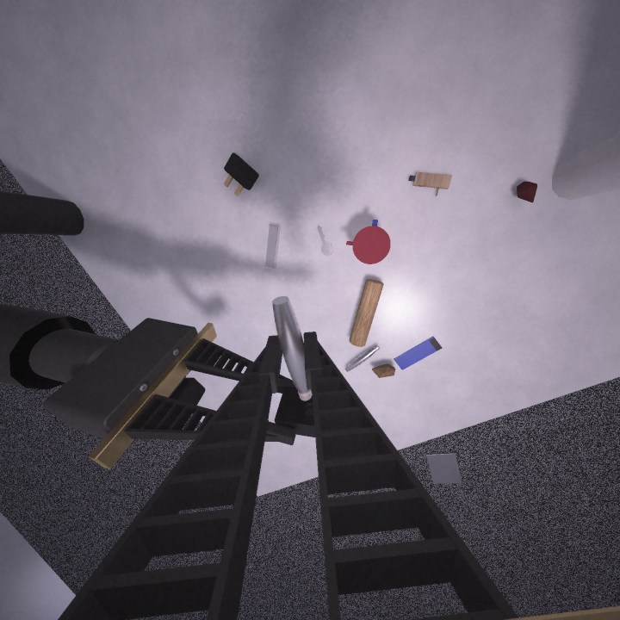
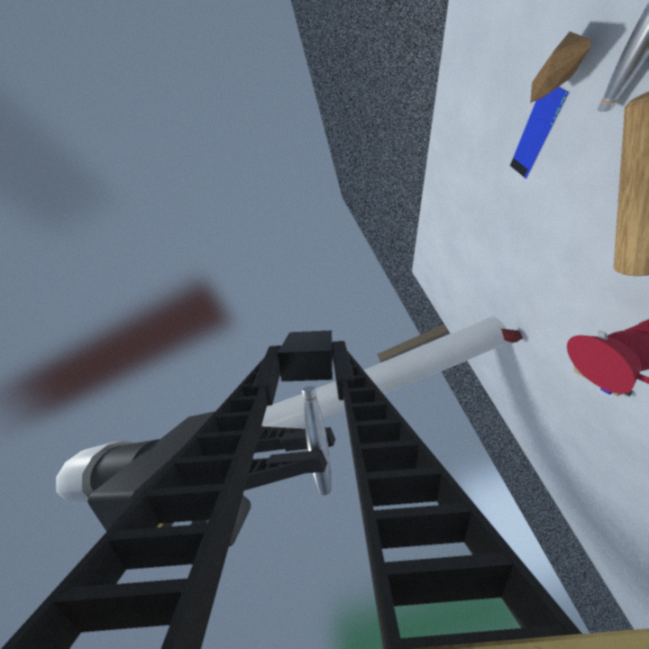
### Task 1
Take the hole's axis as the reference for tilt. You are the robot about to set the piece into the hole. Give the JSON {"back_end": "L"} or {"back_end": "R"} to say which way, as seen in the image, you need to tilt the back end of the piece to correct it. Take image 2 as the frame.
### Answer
{"back_end": "L"}

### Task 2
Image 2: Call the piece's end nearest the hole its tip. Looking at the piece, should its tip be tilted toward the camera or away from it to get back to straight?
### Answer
toward

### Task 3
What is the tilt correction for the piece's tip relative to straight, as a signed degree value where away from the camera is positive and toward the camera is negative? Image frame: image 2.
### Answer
-7°

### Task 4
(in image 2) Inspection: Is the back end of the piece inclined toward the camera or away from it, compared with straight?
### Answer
The back end is inclined 7° toward the camera.

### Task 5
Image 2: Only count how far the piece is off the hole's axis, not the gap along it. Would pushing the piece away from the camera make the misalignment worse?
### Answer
No

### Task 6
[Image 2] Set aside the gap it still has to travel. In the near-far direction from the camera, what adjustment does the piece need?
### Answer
Move it farther from the camera.
